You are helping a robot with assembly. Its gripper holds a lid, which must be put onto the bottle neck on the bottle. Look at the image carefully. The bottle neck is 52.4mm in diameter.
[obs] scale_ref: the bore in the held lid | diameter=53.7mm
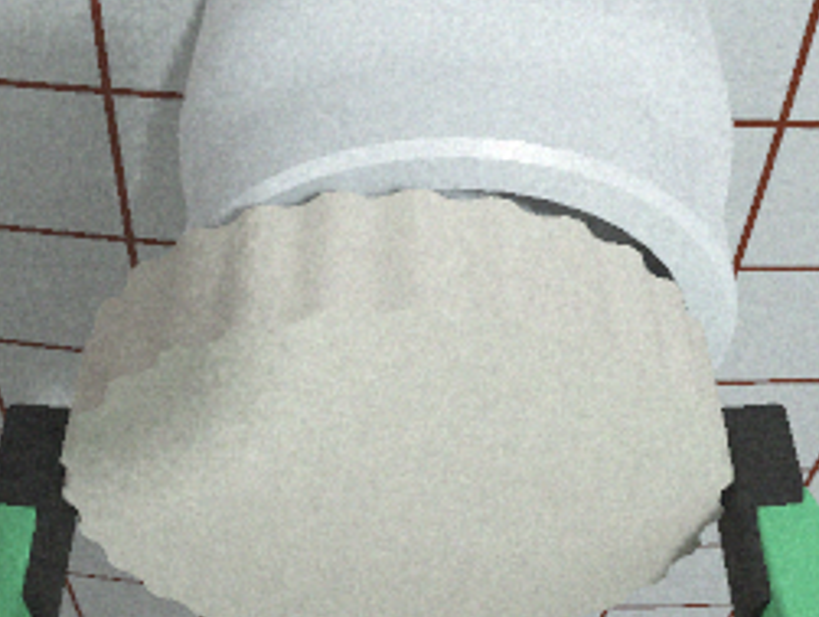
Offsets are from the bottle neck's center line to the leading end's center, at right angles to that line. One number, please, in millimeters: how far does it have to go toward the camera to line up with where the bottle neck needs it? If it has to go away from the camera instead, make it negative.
+5.3 mm
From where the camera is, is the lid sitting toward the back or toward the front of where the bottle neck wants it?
back
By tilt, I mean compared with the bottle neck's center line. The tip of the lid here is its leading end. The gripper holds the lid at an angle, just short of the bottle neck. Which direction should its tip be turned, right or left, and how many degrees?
Right, 2 degrees
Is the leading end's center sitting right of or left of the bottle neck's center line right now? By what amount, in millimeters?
left, 5.2 mm
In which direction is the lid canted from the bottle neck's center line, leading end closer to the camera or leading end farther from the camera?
farther
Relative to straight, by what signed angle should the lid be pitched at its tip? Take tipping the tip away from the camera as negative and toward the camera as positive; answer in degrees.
+2°
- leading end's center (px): (396, 407)
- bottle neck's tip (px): (454, 347)
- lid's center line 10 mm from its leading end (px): (396, 497)
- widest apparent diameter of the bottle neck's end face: 546 px
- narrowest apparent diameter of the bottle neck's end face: 324 px
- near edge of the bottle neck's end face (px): (464, 156)
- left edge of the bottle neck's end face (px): (183, 335)
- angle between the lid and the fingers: 0 degrees
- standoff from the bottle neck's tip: 3.4 mm
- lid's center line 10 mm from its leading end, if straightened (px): (392, 499)
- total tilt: 3 degrees
